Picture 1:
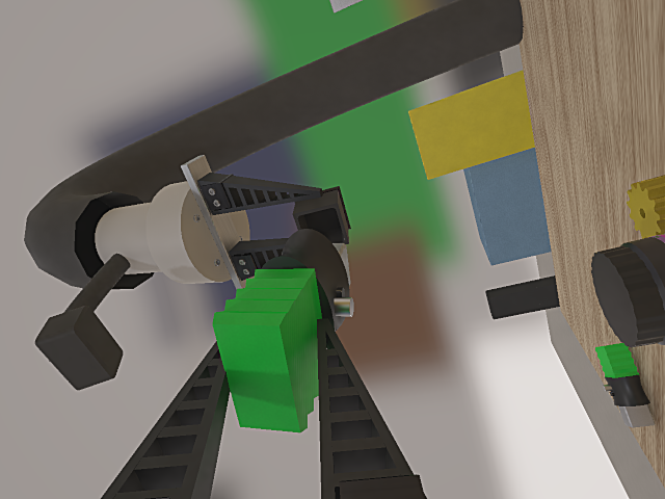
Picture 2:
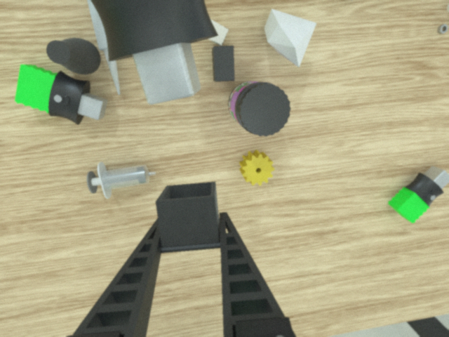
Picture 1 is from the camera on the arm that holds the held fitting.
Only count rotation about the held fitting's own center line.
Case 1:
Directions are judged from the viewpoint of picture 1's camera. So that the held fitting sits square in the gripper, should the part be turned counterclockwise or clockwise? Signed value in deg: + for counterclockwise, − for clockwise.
-3
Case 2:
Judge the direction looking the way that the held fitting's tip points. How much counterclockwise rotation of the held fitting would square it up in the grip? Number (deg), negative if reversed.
-3
